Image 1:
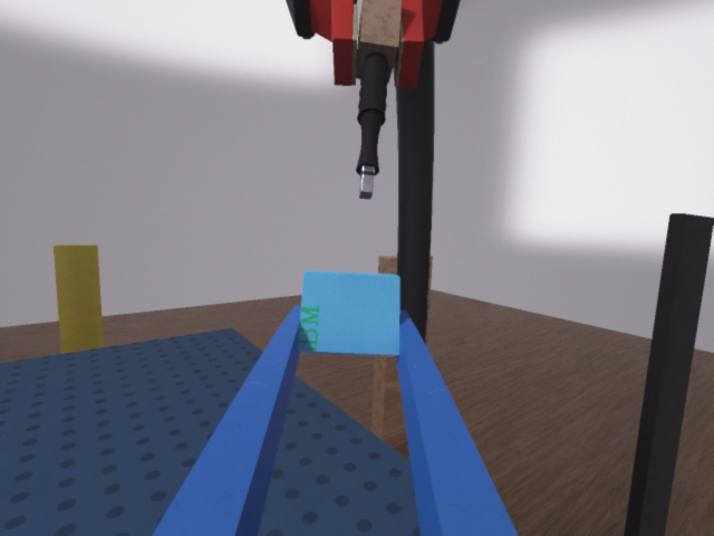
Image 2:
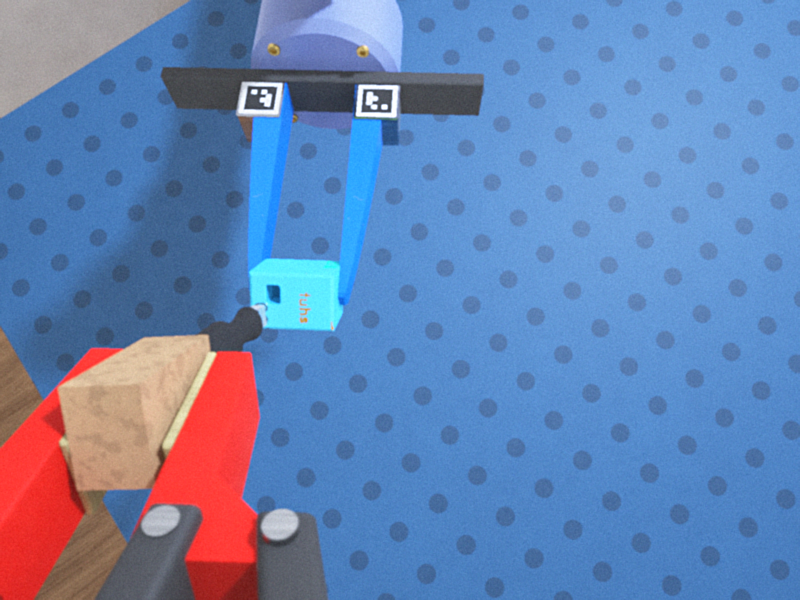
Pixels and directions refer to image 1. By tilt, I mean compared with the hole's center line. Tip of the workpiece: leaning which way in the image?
Left
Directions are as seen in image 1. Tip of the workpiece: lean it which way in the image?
Right
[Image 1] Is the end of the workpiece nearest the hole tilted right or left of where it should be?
left
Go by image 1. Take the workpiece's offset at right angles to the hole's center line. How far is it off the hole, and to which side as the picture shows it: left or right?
3 mm to the left
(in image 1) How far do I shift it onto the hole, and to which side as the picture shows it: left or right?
3 mm to the right
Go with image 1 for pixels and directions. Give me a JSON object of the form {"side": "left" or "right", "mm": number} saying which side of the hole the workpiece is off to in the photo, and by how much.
{"side": "left", "mm": 3}
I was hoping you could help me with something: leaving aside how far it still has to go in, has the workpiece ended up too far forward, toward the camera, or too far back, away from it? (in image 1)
forward
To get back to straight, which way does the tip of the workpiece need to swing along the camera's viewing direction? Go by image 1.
Toward the camera
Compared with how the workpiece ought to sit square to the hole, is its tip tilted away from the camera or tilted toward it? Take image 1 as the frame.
Away from the camera
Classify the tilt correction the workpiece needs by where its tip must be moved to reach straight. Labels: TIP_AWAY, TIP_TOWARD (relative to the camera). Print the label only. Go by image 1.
TIP_TOWARD
